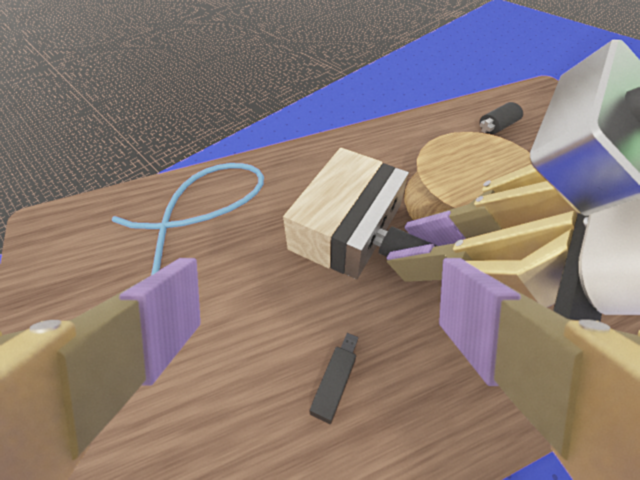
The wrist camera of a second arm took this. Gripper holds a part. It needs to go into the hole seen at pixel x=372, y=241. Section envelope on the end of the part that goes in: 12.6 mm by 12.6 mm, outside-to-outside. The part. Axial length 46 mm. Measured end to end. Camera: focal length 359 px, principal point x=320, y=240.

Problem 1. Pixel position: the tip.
x=377, y=236
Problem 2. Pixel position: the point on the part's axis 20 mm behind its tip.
x=402, y=247
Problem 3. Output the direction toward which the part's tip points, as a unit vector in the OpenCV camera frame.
[-0.86, -0.40, 0.32]
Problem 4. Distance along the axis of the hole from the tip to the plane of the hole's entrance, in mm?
0 mm
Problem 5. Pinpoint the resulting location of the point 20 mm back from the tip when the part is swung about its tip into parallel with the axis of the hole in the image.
x=402, y=246
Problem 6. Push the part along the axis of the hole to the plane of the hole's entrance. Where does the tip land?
x=376, y=235
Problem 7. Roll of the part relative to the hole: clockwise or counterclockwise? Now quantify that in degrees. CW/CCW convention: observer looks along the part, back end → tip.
Can't tell exactly from this view: probably between 6° clockwise and 22° counterclockwise. I'd look again from closer, or from another side.
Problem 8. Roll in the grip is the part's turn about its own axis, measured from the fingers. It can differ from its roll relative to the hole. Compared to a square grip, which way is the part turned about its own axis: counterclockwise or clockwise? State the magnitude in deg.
Hard to tell from this view: probably between 18° clockwise and 10° counterclockwise. I'd look again from closer, or from another side.
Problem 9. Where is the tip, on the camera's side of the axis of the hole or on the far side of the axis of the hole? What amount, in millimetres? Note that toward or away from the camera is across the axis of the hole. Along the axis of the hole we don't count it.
Unclear from this view: somewhere between 5 mm to the far side and 22 mm to the far side. I'd look again from closer, or from another side.
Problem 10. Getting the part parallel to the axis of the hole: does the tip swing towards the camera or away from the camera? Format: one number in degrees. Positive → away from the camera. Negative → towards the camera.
-1
